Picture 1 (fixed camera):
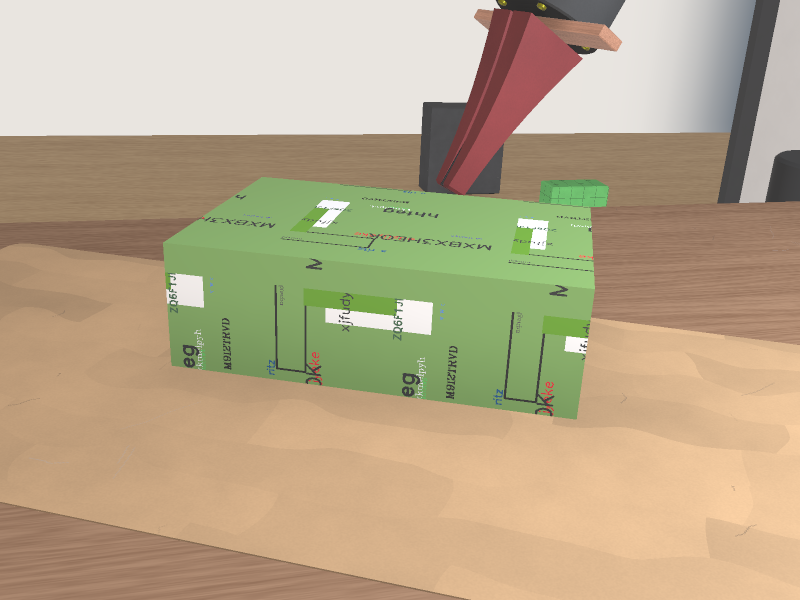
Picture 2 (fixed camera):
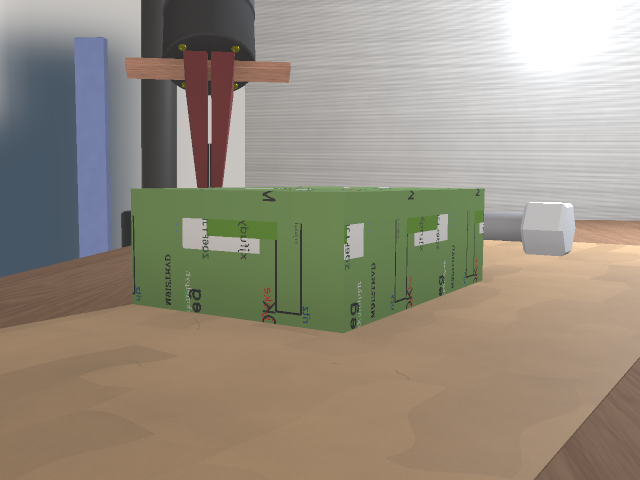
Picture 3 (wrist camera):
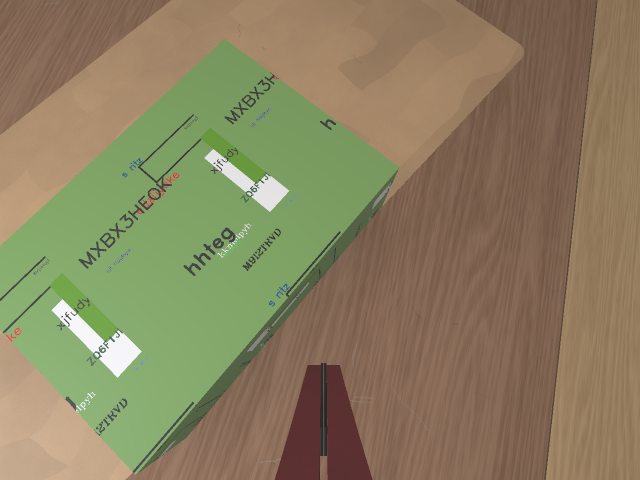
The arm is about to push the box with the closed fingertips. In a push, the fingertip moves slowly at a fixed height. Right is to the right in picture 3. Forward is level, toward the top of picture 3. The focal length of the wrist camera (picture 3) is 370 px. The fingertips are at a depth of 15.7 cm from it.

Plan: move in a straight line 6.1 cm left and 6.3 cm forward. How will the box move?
It slides along with almost no turn.
